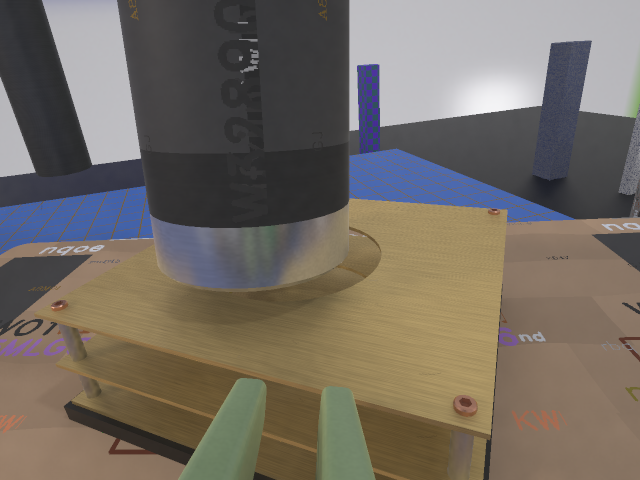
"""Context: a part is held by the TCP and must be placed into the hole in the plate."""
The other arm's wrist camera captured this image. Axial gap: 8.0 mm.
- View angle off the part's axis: 70°
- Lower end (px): (256, 254)
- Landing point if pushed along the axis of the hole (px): (259, 274)
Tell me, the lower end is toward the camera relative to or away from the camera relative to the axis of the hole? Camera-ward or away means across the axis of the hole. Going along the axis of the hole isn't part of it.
Toward
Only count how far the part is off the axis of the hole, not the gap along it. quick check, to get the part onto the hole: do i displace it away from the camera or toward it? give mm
away from the camera, 12.4 mm
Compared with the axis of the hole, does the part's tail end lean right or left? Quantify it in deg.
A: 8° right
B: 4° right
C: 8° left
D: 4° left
B
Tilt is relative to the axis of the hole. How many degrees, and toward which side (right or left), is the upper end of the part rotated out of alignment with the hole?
4° to the right
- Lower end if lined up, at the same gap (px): (293, 235)
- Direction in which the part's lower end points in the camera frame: [0.02, 0.95, 0.31]
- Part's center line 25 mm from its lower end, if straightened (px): (246, 187)
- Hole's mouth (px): (295, 254)
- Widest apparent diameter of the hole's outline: 173 px
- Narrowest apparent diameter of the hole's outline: 77 px
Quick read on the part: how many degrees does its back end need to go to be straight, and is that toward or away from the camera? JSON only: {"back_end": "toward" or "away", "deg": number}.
{"back_end": "toward", "deg": 6}
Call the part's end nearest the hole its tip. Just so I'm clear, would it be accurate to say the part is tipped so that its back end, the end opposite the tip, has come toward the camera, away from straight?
No
